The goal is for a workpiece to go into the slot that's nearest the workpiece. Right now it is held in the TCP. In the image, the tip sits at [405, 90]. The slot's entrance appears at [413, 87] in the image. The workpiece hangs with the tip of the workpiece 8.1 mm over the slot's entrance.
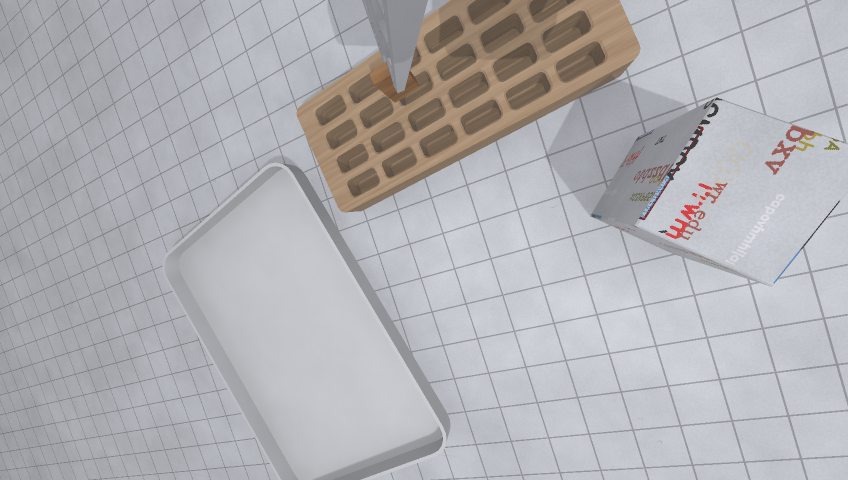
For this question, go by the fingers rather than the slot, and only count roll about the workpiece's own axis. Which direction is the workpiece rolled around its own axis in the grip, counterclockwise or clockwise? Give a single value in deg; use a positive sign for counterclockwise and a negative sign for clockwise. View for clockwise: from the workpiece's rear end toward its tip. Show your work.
Across its tip, its midline runs from [392, 98] to [417, 82]
Square in the fingers, that would run from [392, 98] to [417, 82]
So it's rolled about 0°
Answer: 0

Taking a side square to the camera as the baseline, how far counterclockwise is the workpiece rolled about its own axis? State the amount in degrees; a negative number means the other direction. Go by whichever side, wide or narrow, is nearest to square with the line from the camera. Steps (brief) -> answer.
Across its tip, its midline runs from [392, 98] to [417, 82]
Square to the camera, that would run from [395, 102] to [415, 78]
So it's rolled about 19° clockwise
Answer: -19

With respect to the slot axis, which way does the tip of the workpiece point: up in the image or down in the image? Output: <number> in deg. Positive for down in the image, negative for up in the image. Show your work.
Tip at [405, 90]
20 mm back along its center line: [391, 76]
If it were straight, that would be at [391, 76]
The difference has a component of 0.3 px up in the image
At about 2.15 px/mm, that's 0.3 / 2.15 = 0.1 mm
Its rear end leans asin(0.1 / 20) = 0° that way
Answer: 0

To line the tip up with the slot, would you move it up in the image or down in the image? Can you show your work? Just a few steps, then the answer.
Tip at [405, 90], slot at [413, 87]
Gap along the axis ≈ 8.1 mm
Pushed straight in, it lands at [409, 95]
Its miss has a component of 6.9 px down in the image
Scale that way ≈ 1.82 px/mm
Offset = 6.9 / 1.82 = 3.8 mm
Answer: Up

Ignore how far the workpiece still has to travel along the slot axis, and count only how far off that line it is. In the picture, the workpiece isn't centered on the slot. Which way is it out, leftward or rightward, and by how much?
Leftward, 2.4 mm

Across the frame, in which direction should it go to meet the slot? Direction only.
right

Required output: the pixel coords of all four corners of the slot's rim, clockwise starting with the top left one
[394, 88], [425, 68], [433, 86], [401, 106]

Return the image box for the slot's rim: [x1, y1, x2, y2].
[394, 68, 433, 106]

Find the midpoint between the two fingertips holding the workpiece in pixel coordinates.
[394, 77]

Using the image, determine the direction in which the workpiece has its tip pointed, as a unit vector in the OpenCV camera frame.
[0.28, -0.12, 0.95]

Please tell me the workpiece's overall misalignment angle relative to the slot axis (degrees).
0°
